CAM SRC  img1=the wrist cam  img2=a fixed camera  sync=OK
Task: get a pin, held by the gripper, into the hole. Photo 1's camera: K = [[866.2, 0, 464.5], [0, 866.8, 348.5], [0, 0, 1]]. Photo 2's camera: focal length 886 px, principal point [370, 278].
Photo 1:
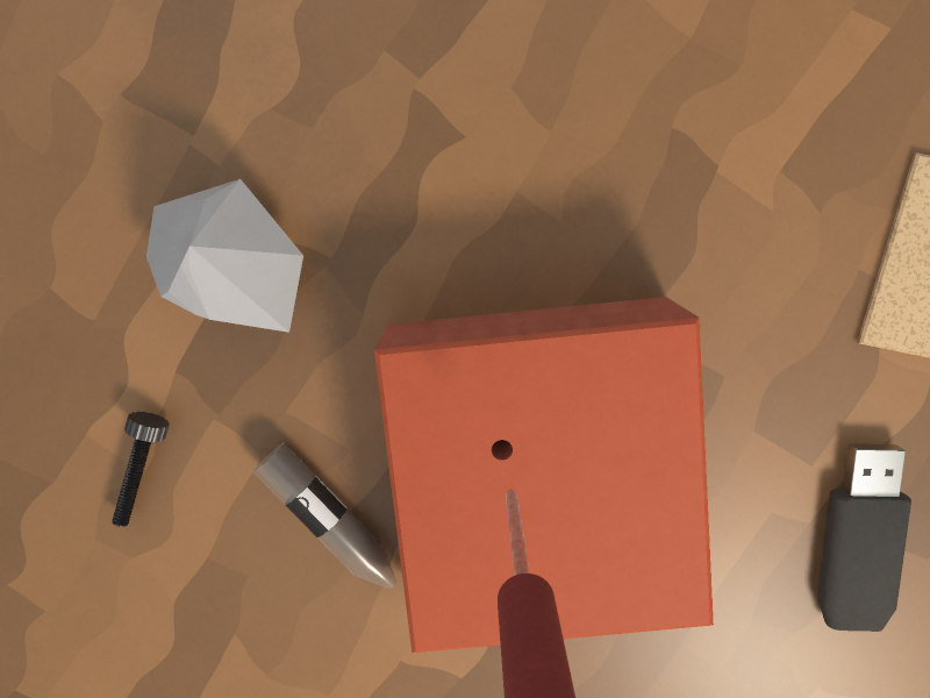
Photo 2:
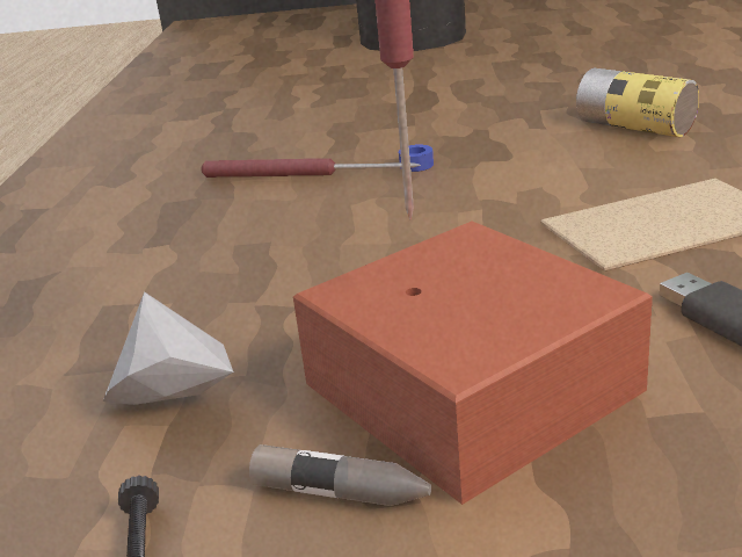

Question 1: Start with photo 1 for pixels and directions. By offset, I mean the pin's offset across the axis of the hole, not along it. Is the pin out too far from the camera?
Yes

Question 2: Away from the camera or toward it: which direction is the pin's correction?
Toward the camera.

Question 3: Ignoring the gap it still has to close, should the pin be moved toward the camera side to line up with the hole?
Yes
